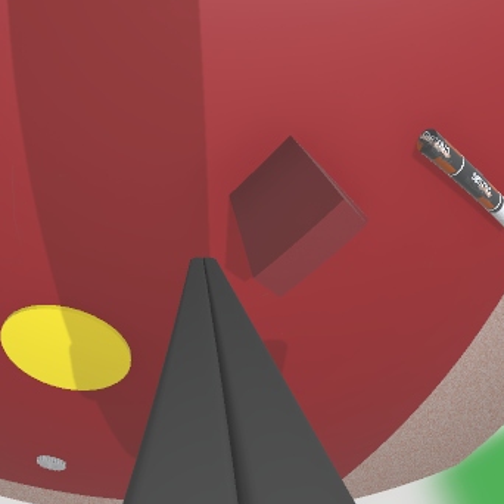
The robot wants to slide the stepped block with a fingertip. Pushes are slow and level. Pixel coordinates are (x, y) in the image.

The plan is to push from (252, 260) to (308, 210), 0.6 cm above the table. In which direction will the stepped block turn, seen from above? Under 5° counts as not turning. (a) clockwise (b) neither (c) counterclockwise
c
